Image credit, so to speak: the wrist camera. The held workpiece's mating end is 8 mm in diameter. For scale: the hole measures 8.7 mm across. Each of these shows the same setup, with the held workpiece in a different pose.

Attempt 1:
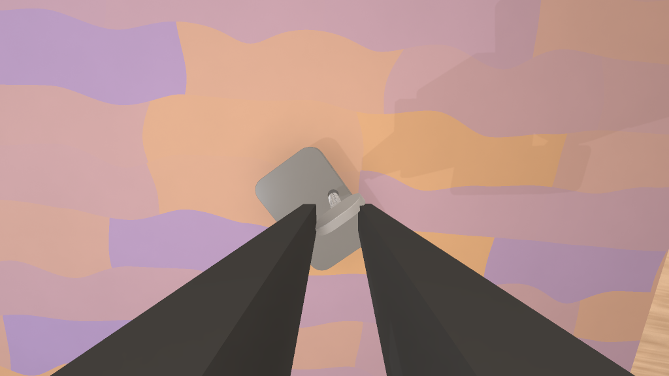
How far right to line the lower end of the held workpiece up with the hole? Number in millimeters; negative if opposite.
0.0

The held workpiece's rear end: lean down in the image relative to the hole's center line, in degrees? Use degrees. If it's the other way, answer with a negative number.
0

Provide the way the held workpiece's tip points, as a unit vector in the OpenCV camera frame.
[-0.08, -0.17, 0.98]

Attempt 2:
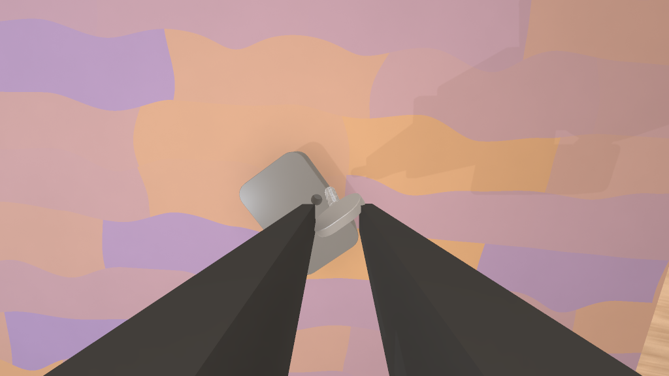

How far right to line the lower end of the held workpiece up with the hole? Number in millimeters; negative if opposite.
-10.5

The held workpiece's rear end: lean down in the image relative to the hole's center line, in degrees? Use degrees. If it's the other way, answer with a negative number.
7

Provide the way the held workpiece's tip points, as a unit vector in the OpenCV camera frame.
[-0.13, -0.28, 0.95]

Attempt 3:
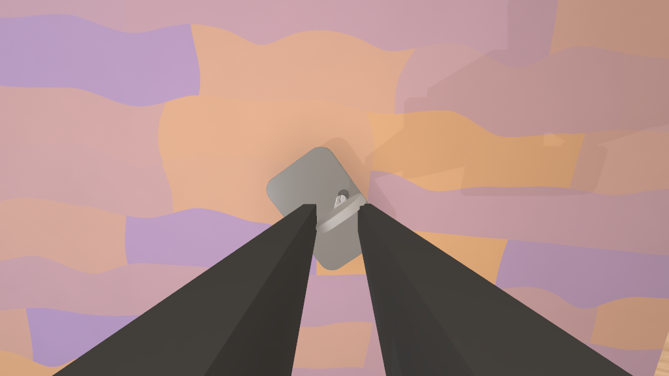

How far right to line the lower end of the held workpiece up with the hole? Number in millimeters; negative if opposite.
1.9

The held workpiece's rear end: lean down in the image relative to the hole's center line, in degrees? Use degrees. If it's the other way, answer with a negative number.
-2

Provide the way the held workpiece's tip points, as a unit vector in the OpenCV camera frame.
[0.05, -0.12, 0.99]

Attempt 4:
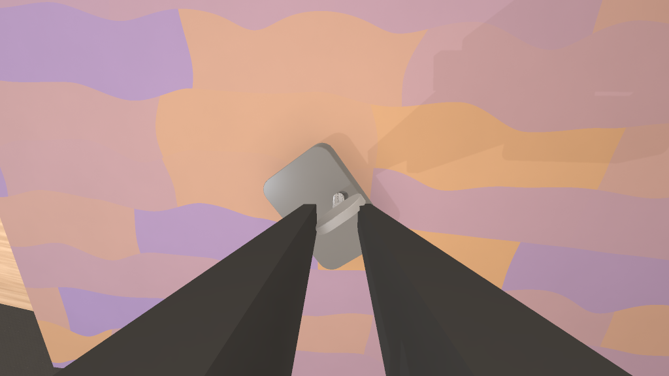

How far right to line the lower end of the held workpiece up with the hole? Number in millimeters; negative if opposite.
2.6

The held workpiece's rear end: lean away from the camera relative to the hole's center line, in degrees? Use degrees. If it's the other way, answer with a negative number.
-7

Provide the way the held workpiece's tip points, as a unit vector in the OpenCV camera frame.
[0.01, -0.17, 0.99]

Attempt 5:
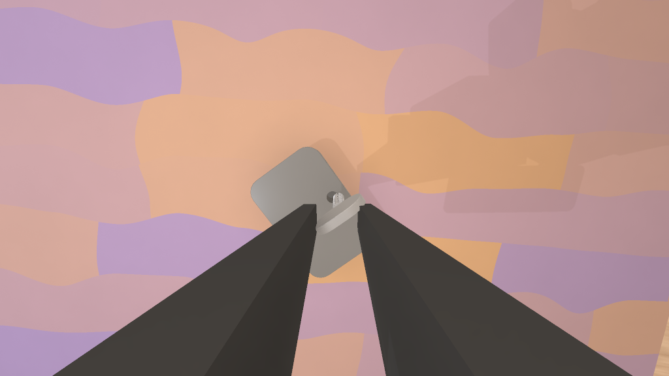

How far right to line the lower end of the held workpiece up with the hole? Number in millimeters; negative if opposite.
-4.5

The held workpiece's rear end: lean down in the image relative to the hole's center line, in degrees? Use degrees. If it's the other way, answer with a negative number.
2

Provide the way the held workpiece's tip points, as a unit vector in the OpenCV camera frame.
[0.01, -0.17, 0.99]

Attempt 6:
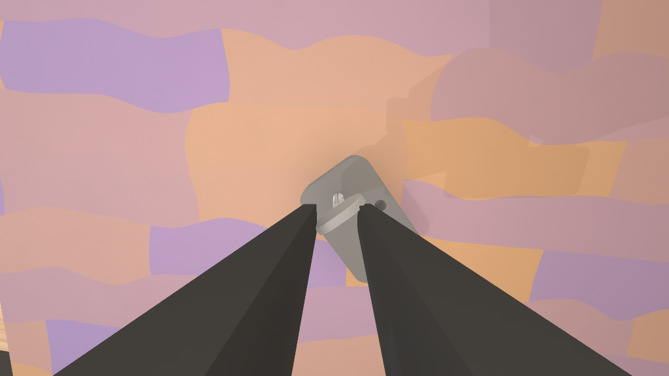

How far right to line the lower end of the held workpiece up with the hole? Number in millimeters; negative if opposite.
30.9

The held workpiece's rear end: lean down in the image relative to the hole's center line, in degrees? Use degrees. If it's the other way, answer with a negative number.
0

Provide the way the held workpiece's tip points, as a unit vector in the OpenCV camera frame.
[0.01, -0.16, 0.99]

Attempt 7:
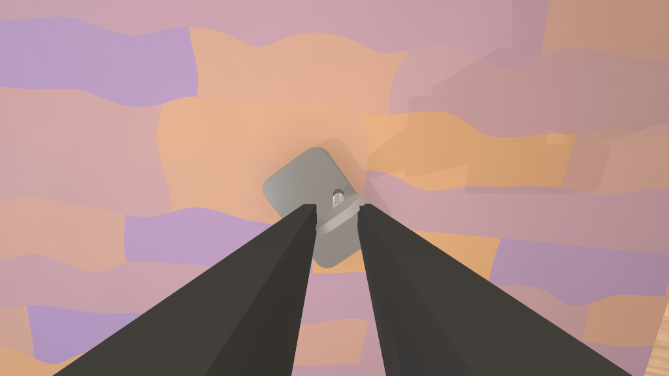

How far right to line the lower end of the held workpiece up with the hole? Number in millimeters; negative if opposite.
0.0

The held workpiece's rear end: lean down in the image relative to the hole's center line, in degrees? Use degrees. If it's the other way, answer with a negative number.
0

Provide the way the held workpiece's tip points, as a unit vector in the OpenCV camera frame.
[0.01, -0.17, 0.99]

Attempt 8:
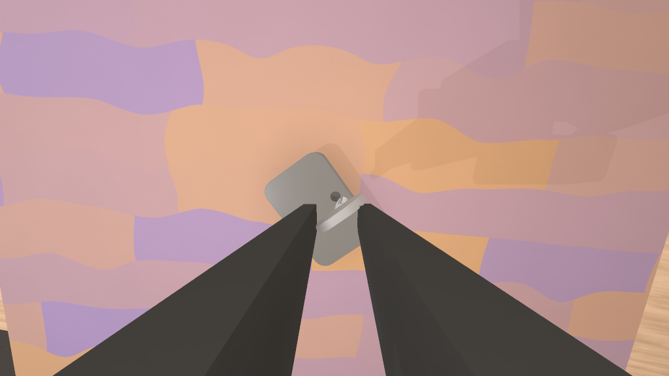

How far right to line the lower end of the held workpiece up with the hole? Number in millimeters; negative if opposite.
-5.8

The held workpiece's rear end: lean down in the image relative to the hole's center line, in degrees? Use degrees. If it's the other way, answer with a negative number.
-5

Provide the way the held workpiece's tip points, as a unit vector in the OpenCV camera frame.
[0.08, -0.09, 0.99]
